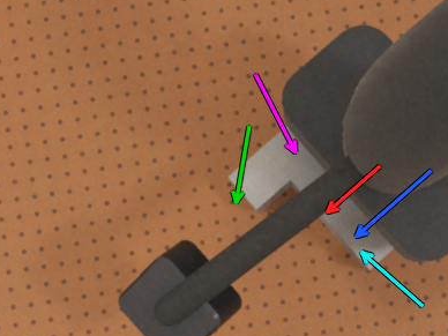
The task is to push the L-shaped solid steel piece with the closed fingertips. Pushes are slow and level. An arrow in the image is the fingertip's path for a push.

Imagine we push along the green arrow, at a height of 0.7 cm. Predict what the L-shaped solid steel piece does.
It slides, and turns counterclockwise by about 25° (seen from above).
